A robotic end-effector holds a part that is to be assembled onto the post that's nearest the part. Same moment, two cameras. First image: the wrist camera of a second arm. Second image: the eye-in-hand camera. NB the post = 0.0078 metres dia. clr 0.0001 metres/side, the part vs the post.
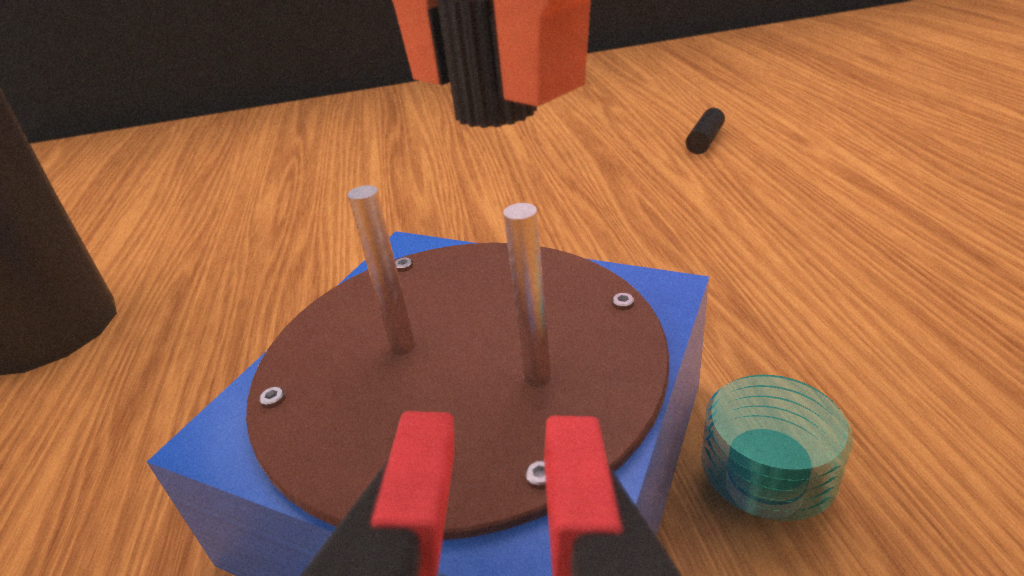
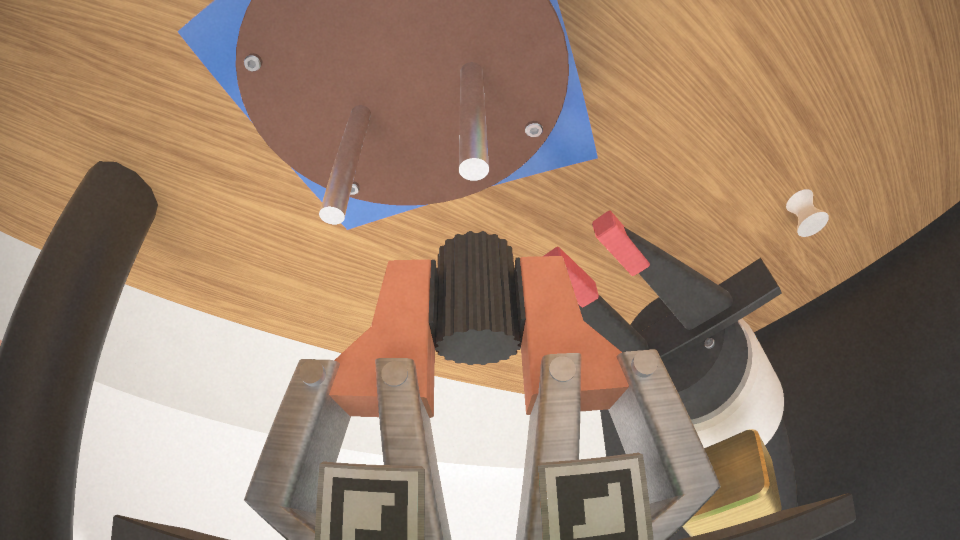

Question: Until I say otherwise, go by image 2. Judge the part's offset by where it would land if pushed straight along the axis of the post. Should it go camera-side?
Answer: Yes.
